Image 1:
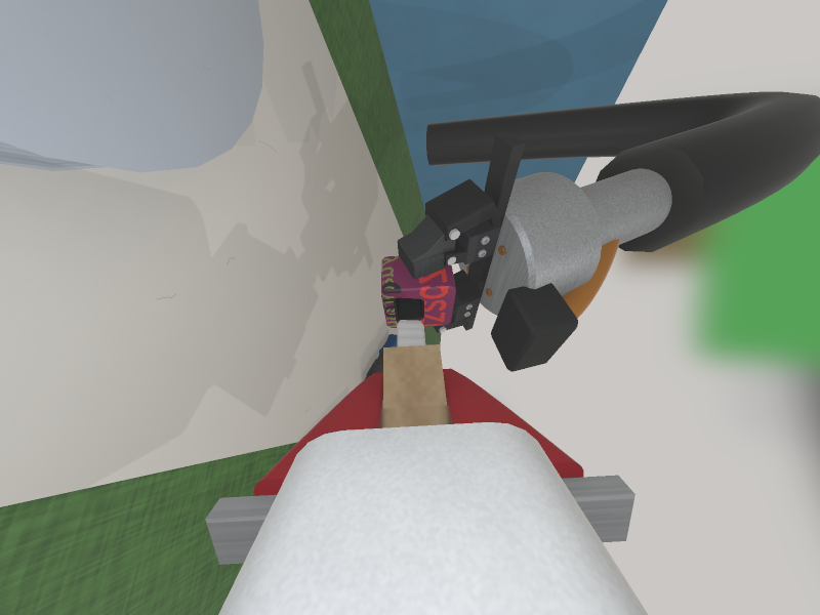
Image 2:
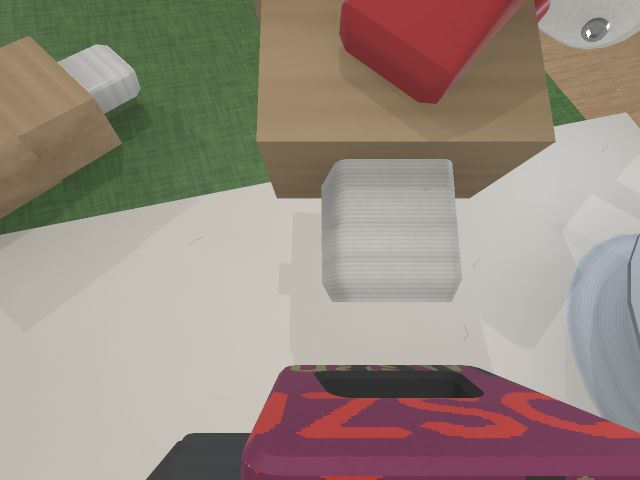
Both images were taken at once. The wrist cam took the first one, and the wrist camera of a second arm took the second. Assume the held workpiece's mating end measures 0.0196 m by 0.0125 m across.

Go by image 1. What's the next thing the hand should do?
It's lined up and straight, so push it straight in.
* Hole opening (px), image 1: (409, 310)
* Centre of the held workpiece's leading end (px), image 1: (410, 328)
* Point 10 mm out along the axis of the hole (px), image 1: (410, 327)
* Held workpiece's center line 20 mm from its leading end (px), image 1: (412, 367)
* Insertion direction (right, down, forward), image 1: [-0.05, -0.81, 0.58]
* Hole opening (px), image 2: (395, 382)
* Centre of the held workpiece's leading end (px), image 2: (391, 302)
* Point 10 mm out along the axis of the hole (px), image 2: (392, 306)
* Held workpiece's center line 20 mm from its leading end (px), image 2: (385, 169)
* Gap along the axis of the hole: 11 mm
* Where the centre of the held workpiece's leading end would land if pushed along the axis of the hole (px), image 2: (395, 382)
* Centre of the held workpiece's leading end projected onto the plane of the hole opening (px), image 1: (409, 310)
